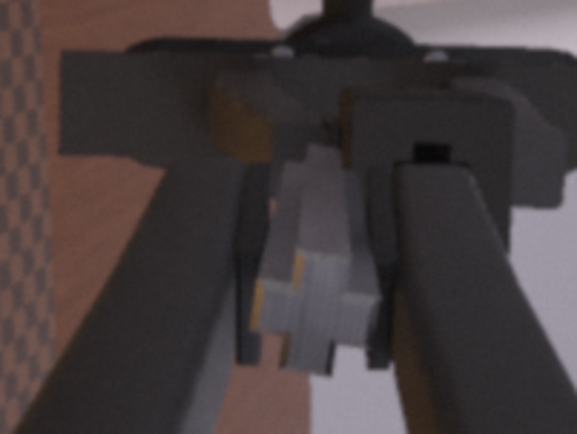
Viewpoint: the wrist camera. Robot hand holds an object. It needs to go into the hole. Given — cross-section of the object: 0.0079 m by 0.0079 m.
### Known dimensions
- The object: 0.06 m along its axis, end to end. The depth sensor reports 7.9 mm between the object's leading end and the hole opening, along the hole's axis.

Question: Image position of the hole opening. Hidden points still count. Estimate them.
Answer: [430, 180]
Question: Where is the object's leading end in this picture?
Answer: [318, 180]
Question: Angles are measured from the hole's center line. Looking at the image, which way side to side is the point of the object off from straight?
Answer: Right
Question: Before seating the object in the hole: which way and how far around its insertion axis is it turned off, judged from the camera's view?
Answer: clockwise 7°
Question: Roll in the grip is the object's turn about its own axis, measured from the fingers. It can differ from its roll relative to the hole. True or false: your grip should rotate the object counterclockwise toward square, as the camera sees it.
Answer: True
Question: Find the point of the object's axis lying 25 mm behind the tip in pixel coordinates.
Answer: [317, 220]
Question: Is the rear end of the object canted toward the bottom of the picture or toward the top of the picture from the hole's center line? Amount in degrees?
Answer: 1° down
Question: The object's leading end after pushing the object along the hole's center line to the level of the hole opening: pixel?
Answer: [316, 172]
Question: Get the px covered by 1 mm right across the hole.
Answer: 8.4
